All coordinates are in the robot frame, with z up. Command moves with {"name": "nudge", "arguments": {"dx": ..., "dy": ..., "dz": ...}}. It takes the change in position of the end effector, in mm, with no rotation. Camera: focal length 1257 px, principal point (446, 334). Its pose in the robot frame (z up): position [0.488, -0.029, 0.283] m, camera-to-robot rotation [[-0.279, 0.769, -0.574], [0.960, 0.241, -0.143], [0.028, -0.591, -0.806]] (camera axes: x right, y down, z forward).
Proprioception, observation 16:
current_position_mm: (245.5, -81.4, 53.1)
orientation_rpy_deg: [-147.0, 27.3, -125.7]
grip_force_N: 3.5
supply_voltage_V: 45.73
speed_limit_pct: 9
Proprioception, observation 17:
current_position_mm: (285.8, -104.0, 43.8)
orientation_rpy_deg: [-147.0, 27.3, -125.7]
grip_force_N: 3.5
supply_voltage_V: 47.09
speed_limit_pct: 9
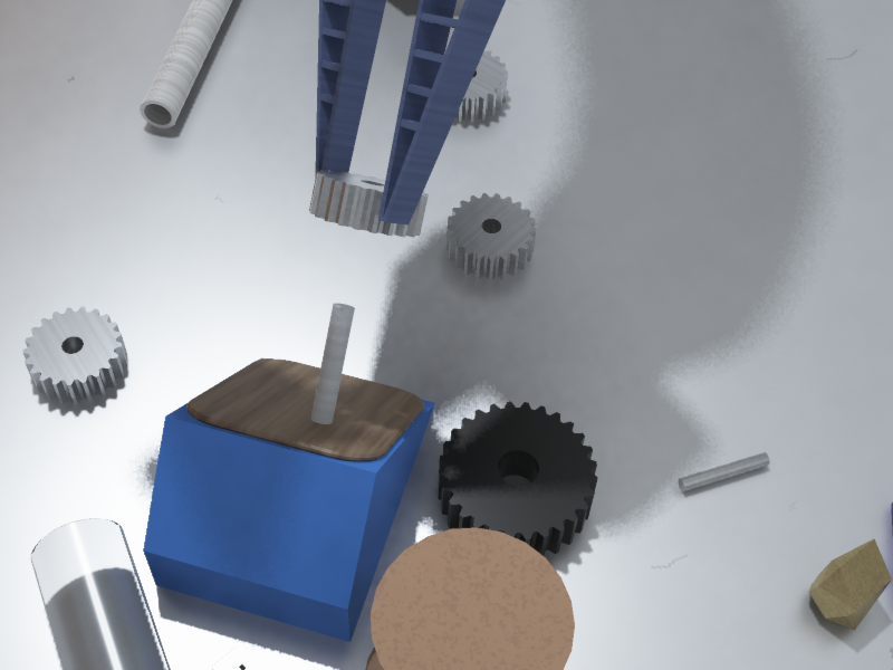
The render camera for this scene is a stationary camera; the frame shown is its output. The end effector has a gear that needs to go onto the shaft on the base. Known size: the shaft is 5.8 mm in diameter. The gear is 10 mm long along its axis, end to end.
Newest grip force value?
3.5 N

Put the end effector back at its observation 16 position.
{"name": "nudge", "arguments": {"dx": -40.3, "dy": 22.6, "dz": 9.3}}

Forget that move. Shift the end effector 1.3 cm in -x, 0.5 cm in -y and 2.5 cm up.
{"name": "nudge", "arguments": {"dx": -13.0, "dy": -5.0, "dz": 25.0}}
